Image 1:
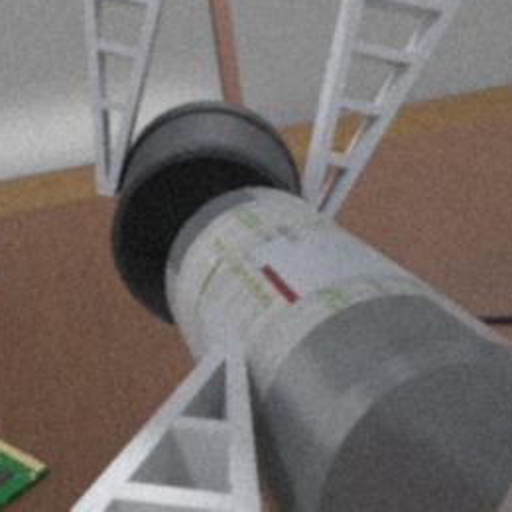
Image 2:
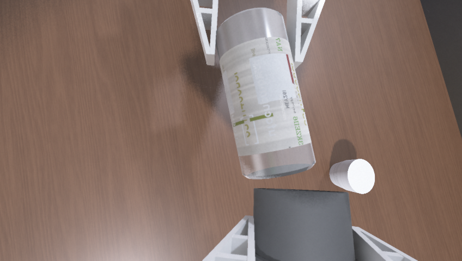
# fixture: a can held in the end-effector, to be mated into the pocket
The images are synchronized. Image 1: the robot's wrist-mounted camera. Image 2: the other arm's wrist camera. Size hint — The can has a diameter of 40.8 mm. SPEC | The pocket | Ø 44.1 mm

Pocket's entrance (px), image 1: (208, 243)
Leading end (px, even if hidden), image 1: (251, 273)
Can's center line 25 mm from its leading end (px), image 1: (289, 316)
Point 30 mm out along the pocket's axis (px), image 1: (206, 309)
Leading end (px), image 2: (278, 170)
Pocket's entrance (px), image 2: (298, 189)
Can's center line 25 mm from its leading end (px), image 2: (269, 127)
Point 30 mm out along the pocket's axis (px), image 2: (295, 136)
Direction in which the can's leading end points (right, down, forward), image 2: [0.20, 0.98, -0.07]
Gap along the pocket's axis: 10.0 mm
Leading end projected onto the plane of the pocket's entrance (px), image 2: (278, 189)
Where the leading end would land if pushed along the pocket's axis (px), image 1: (249, 253)
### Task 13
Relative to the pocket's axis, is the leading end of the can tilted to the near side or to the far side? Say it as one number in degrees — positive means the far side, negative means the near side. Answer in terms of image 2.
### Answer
14
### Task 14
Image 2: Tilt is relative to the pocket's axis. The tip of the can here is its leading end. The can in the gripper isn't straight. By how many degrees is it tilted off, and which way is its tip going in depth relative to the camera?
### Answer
14°, tip away from the camera
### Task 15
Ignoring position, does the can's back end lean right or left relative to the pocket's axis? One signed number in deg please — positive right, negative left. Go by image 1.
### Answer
15
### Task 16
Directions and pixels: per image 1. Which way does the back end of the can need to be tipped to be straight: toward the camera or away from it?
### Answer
The back end needs to be tipped away from the camera.
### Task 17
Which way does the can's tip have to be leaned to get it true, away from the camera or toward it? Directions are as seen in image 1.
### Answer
Toward
